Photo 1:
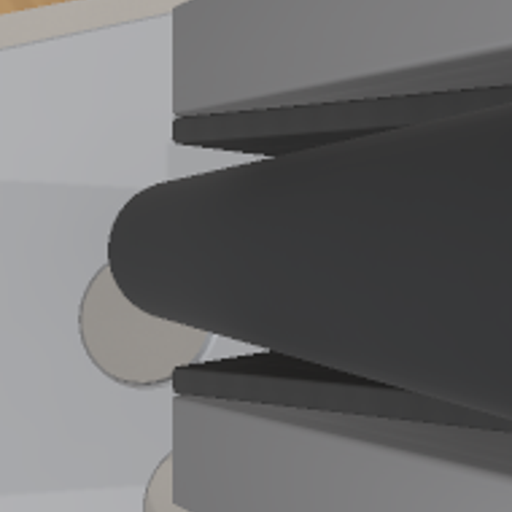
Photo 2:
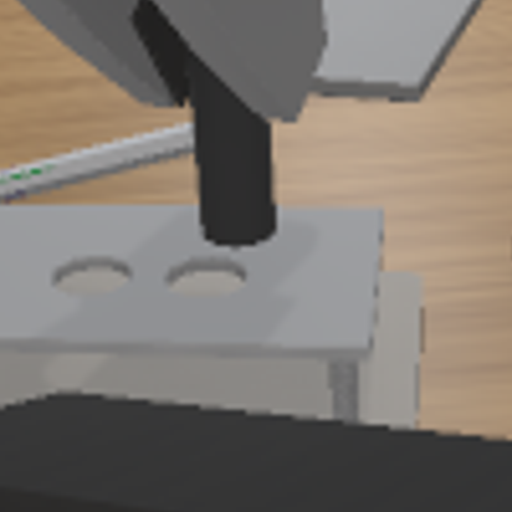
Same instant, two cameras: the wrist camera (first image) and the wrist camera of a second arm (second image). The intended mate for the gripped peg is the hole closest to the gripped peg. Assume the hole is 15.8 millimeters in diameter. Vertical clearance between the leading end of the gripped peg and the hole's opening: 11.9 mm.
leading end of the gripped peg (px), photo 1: (178, 250)
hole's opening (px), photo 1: (151, 317)
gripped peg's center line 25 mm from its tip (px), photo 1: (262, 252)
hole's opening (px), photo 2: (206, 276)
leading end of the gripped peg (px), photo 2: (239, 229)
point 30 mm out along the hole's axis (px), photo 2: (195, 139)
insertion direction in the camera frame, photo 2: [0.09, 0.92, 0.38]
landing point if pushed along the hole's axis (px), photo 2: (242, 283)
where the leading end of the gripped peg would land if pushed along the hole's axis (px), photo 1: (151, 250)
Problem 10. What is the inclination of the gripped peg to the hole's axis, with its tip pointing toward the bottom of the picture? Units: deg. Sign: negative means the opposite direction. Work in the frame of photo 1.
0
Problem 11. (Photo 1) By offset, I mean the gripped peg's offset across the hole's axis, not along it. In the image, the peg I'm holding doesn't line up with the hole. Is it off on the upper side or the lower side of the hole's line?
upper
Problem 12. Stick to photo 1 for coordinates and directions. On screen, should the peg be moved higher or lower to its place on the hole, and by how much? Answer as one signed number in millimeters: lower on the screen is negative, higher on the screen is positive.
-8 mm
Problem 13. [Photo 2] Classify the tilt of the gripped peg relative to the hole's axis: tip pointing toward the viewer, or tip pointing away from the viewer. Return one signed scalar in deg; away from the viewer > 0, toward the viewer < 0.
0
